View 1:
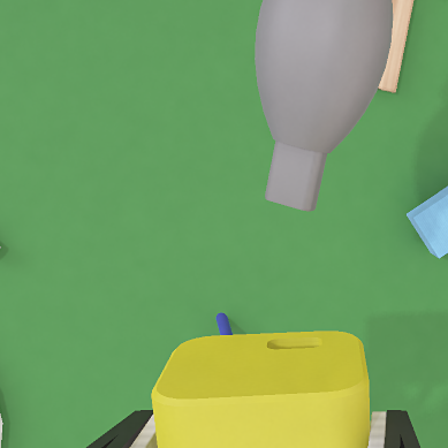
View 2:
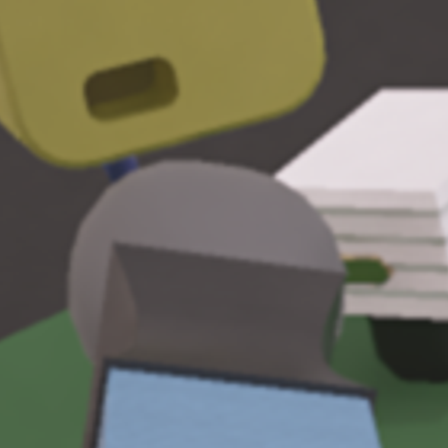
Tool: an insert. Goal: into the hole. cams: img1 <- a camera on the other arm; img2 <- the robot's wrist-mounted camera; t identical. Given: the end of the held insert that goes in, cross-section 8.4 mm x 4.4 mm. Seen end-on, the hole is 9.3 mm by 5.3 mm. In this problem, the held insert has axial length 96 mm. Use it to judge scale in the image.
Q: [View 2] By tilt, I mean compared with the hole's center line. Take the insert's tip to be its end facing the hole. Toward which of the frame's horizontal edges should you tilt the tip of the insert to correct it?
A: Toward the bottom edge
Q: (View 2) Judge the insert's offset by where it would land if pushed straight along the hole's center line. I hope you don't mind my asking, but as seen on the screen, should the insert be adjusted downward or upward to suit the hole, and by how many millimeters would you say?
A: Upward, 5.5 mm
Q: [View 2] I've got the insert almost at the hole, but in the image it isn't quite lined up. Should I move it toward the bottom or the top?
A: top
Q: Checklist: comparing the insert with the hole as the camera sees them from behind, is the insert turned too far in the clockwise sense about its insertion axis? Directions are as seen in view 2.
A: Yes
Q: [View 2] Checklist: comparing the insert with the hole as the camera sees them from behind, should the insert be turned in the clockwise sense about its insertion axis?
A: No
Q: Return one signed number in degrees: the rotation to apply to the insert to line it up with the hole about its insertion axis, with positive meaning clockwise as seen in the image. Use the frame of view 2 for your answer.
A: -21
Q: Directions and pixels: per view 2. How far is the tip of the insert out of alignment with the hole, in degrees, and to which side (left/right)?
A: 14 degrees, right
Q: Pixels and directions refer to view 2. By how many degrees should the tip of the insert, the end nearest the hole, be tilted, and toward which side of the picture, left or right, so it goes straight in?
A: 14° to the left
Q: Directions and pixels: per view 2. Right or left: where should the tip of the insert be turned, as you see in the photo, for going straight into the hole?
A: left
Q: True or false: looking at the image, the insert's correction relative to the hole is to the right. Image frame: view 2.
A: False
